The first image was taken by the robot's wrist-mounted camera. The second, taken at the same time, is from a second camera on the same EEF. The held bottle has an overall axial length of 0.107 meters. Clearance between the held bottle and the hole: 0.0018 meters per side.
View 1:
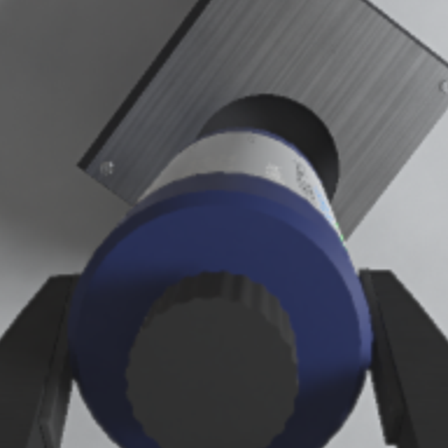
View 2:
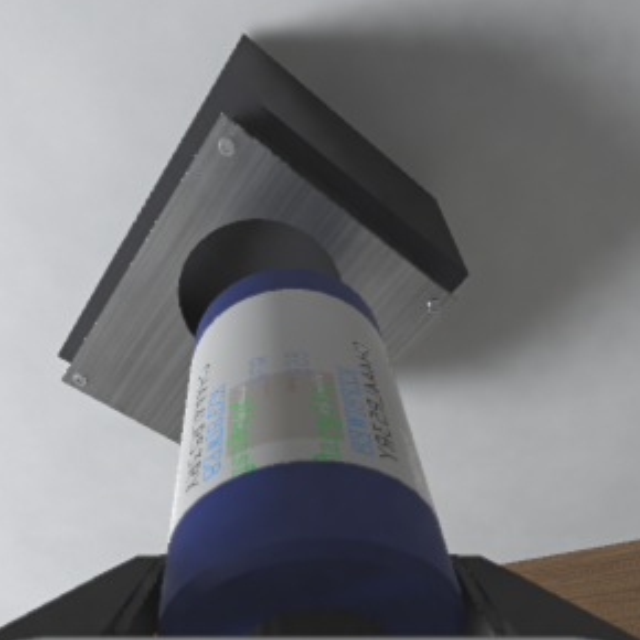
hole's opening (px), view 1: (264, 169)
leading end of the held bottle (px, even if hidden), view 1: (240, 210)
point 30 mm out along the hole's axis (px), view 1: (270, 185)
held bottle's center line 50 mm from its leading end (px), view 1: (231, 261)
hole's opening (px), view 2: (261, 302)
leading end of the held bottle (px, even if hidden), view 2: (288, 353)
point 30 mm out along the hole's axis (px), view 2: (255, 349)
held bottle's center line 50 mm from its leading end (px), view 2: (298, 473)
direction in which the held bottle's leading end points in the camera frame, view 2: [-0.07, -0.65, 0.76]
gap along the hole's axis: 41.2 mm
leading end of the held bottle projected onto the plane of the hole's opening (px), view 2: (291, 286)
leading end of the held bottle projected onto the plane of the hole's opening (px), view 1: (237, 184)

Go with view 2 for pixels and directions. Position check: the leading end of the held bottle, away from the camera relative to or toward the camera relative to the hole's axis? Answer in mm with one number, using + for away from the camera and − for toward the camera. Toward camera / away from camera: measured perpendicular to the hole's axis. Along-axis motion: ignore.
-6.4

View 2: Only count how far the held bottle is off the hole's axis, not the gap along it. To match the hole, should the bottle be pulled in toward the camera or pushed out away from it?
Pushed out

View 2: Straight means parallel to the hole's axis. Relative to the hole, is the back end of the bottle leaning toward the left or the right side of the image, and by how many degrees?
Toward the right side, 4 degrees

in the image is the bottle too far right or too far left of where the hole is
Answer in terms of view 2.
too far right

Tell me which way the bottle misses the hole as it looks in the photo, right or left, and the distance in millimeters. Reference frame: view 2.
Right, 9.3 millimeters

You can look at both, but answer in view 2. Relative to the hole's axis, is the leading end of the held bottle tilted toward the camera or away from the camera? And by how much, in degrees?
away, 1 degree

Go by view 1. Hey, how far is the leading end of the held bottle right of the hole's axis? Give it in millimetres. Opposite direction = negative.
-9.9

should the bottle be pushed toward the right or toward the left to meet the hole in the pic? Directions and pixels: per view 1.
toward the right

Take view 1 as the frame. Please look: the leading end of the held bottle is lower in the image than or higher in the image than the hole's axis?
lower
